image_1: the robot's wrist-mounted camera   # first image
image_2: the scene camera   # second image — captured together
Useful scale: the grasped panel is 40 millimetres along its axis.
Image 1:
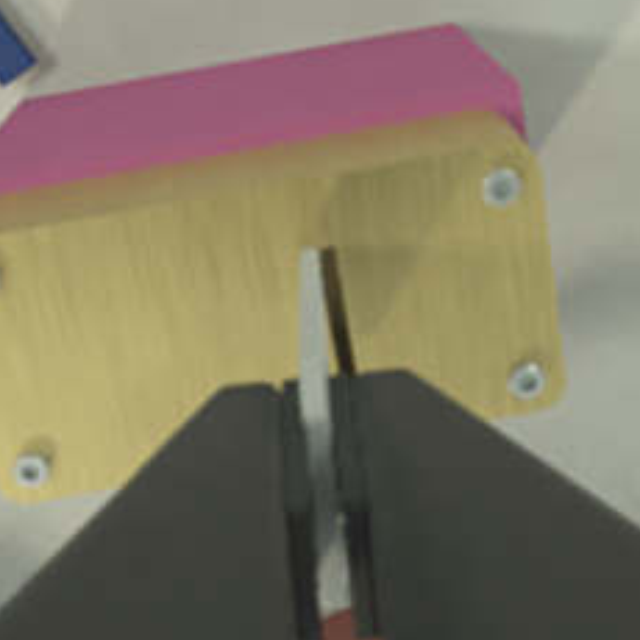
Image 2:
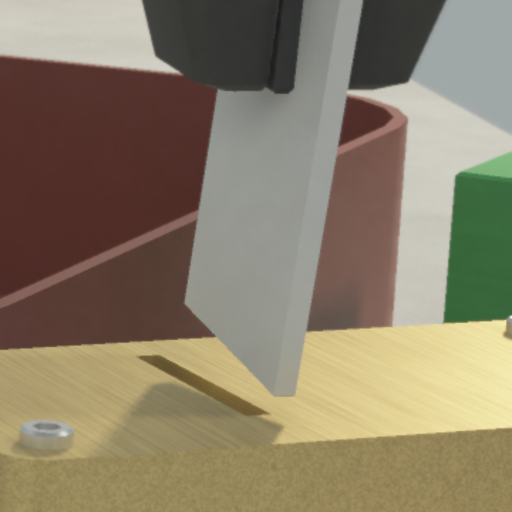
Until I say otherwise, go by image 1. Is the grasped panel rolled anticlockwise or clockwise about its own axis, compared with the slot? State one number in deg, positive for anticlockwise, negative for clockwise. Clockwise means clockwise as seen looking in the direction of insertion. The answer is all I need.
-5
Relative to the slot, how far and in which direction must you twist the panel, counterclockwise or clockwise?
Twist it 5° counterclockwise.
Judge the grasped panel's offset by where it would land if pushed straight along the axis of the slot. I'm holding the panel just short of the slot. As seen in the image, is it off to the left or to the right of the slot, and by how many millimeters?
To the left, 3 mm
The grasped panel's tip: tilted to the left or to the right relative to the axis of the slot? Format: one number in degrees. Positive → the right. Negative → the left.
+1
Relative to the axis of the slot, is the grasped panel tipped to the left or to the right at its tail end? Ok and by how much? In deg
1° left
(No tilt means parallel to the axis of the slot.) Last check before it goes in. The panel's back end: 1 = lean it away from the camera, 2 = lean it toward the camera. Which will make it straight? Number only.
1
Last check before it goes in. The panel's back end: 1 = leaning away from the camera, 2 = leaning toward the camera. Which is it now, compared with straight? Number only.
2
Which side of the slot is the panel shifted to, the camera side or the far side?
The camera side, 1 mm.
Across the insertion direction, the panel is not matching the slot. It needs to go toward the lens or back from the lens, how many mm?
Back from the lens, 1 mm.
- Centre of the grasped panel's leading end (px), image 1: (317, 337)
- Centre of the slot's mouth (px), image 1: (339, 330)
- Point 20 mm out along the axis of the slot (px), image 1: (353, 411)
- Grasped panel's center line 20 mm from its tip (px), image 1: (319, 397)
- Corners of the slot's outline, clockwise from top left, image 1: (314, 249), (334, 245), (363, 406), (344, 410)
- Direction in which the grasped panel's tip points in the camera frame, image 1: [0.00, -0.11, 0.99]
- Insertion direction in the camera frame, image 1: [-0.05, -0.26, 0.97]
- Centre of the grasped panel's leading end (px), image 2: (237, 349)
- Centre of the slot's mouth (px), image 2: (201, 384)
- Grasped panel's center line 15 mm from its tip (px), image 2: (261, 202)
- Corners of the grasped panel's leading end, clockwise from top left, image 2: (184, 305), (204, 305), (294, 397), (273, 397)
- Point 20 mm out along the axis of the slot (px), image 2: (213, 179)
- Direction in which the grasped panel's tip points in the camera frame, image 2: [-0.10, 0.92, 0.38]
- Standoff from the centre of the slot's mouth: 4 mm
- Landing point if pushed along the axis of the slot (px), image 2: (235, 385)
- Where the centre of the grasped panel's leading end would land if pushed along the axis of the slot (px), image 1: (315, 324)
